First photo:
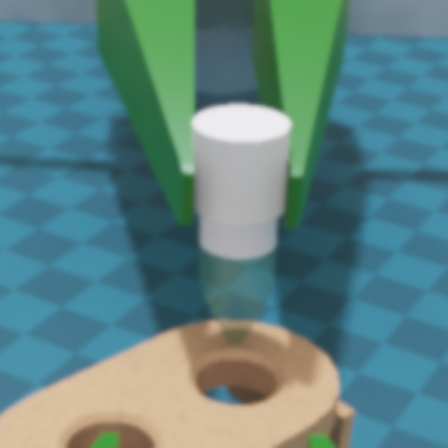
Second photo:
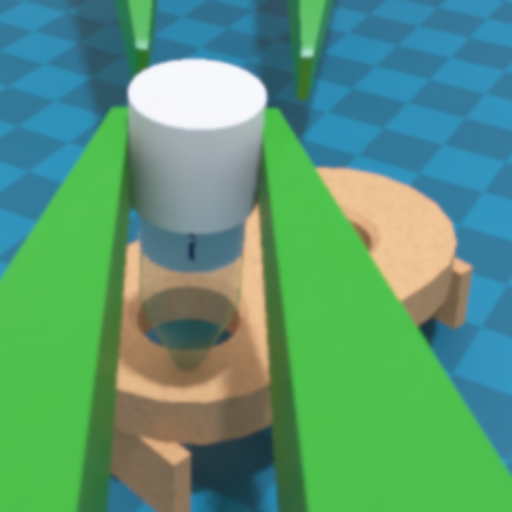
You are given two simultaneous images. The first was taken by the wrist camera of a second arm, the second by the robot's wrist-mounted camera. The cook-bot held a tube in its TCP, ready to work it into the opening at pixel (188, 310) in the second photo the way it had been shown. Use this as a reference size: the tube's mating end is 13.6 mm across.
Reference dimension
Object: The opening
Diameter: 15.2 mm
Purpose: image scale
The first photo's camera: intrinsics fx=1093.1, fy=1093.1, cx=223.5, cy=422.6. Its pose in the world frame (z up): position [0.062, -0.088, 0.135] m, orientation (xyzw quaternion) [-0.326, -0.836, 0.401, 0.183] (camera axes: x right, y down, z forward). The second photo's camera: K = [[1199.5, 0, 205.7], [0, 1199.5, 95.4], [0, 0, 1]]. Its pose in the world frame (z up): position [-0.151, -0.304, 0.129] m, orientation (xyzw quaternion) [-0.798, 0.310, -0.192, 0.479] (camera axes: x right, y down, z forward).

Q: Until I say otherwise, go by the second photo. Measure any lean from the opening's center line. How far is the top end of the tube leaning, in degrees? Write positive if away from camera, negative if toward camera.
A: -2°
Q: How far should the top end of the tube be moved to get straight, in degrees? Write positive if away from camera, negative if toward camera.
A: +2°
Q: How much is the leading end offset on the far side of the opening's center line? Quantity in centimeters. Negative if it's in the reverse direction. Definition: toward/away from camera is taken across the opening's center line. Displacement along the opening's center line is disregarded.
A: -1.18
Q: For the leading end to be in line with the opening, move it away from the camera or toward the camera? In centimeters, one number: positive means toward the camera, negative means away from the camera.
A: -1.18
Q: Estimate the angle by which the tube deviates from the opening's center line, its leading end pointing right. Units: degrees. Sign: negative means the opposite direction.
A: -1
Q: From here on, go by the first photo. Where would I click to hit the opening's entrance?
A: [236, 377]
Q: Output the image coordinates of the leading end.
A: [235, 340]
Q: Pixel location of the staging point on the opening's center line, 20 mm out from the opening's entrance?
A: [242, 282]
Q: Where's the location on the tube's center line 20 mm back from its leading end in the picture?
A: [237, 245]
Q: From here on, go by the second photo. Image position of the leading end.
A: [187, 363]
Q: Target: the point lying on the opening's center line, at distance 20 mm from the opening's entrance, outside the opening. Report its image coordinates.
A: [189, 195]
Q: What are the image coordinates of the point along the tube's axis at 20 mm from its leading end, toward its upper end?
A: [191, 246]
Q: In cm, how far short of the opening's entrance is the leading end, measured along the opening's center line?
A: 0.02 cm
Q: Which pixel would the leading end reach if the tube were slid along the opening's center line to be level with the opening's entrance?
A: [187, 364]
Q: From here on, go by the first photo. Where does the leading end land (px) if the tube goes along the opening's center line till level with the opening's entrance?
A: [235, 341]
